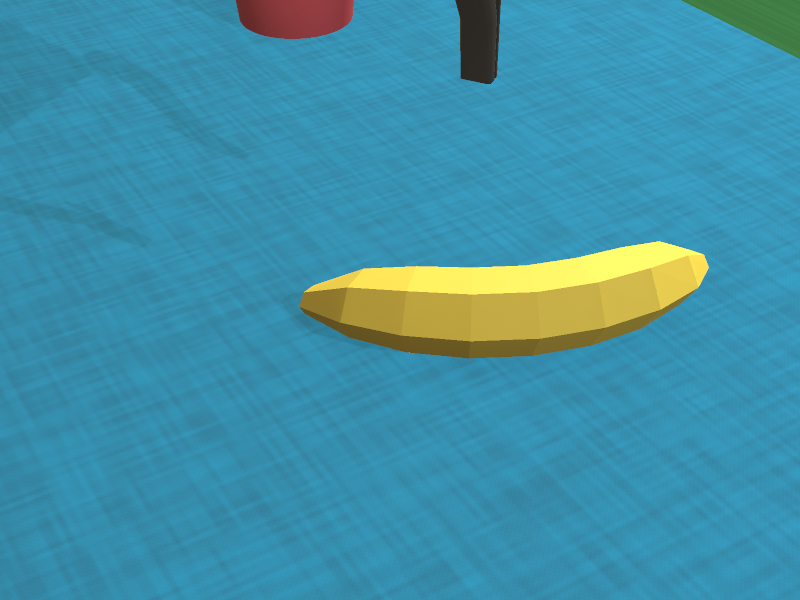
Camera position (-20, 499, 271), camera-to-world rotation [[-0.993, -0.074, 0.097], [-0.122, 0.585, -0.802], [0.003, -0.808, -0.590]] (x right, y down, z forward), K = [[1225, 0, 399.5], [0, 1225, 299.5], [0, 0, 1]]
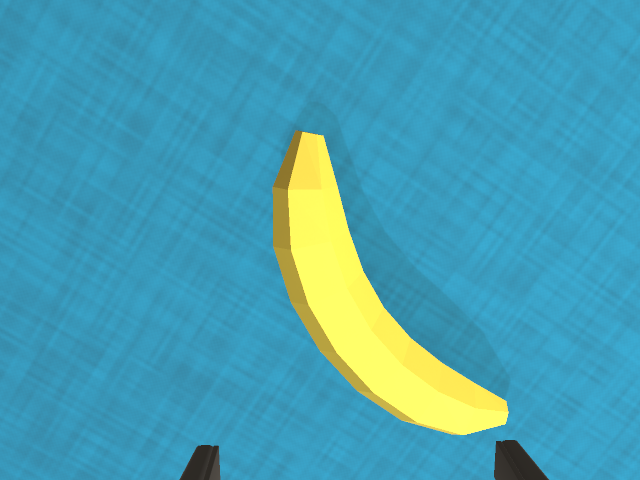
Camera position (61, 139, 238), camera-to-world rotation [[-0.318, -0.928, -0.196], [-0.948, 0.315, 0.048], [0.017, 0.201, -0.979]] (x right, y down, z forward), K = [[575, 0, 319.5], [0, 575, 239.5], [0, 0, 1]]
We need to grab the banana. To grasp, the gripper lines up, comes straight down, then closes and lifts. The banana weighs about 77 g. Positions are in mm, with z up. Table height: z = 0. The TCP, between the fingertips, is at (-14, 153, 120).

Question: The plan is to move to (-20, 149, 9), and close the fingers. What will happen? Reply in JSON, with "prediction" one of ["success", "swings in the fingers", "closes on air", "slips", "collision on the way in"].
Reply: {"prediction": "success"}
